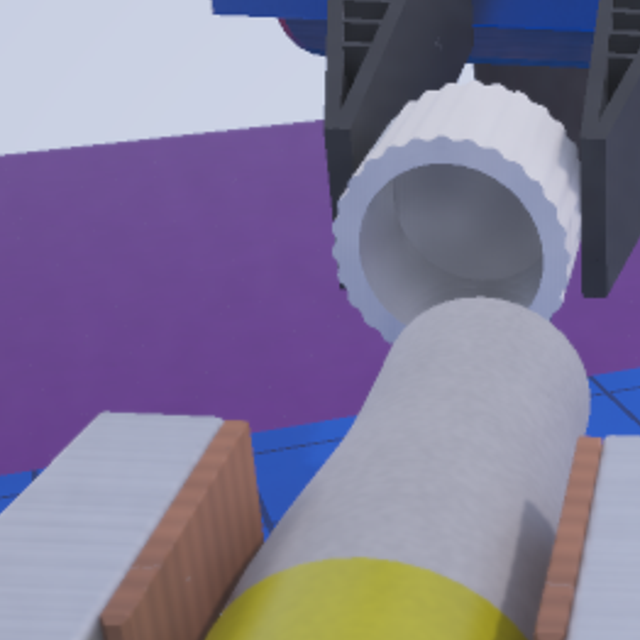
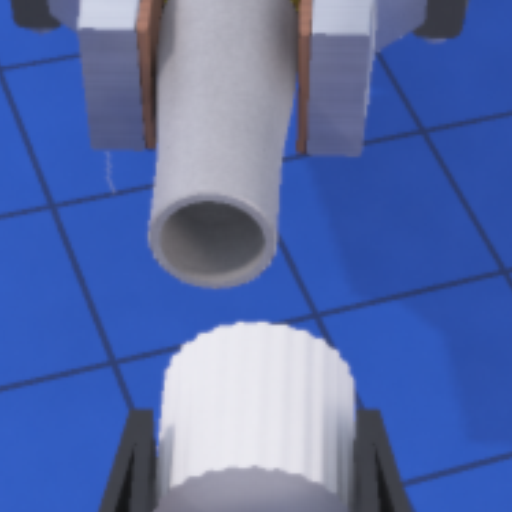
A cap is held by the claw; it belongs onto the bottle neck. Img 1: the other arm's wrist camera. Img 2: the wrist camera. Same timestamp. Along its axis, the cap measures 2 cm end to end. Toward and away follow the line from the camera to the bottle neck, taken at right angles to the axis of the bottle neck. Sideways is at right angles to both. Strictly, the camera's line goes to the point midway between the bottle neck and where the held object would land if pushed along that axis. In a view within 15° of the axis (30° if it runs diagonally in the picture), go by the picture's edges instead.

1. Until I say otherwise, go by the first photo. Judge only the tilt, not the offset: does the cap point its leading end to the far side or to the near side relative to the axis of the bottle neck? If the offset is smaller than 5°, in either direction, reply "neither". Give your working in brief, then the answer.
Leading end at (451, 255)
20 mm back along its center line: (481, 191)
If it were straight, that would be at (482, 189)
The difference has a component of 2.1 px to the far side
At about 9.26 px/mm, that's 2.1 / 9.26 = 0.2 mm
Its rear end leans asin(0.2 / 20) = 1° that way, so its leading end points to the near side
Final answer: neither
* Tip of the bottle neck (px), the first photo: (488, 393)
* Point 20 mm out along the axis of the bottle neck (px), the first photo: (519, 303)
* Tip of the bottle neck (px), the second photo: (212, 242)
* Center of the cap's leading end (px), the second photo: (259, 389)
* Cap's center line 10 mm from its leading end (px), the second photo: (256, 456)
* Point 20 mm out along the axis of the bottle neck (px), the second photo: (202, 356)
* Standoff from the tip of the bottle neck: 26.6 mm
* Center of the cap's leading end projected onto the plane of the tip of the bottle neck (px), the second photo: (267, 233)
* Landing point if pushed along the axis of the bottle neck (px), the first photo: (398, 368)
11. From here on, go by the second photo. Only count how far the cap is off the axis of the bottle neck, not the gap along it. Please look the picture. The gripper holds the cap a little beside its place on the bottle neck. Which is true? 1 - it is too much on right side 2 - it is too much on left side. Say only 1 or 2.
1
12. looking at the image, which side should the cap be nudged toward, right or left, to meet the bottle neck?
left
